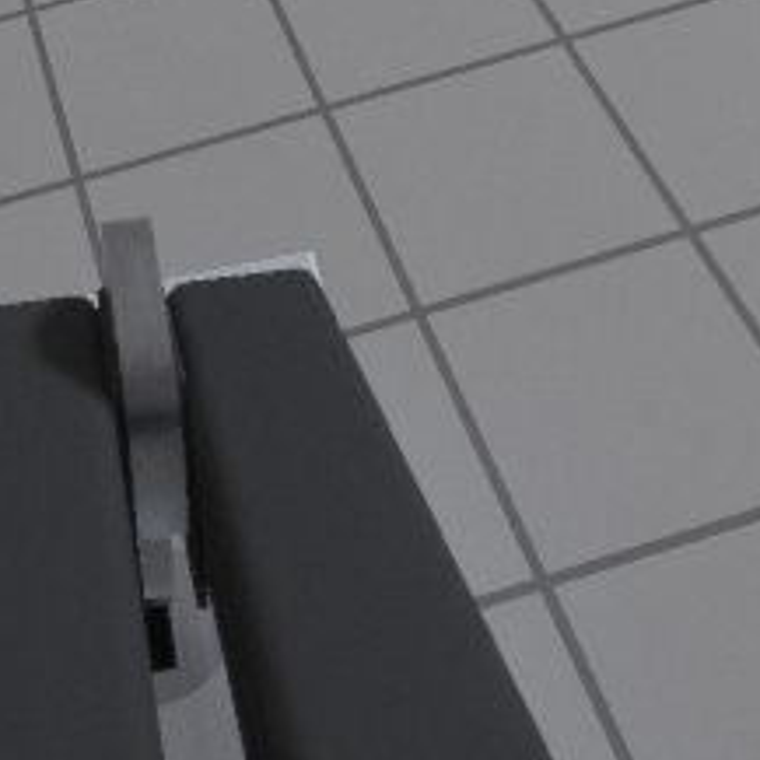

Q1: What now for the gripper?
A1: Swing the held key's back end 6° to the left, pivoting on its tip. Move the held key 1.0 mm to the left and 0.7 mm nearer to the camera. Then slide it straight in.
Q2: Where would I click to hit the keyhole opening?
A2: (152, 622)
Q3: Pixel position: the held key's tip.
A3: (156, 592)
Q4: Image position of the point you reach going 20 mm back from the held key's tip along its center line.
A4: (147, 457)
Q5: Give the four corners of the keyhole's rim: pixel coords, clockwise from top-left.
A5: (128, 579), (164, 572), (177, 668), (140, 675)
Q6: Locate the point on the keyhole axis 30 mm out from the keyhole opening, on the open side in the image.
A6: (93, 424)
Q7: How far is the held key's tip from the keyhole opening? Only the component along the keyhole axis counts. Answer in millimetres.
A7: 3.2 mm
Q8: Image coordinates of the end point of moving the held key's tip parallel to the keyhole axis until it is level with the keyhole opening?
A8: (162, 611)
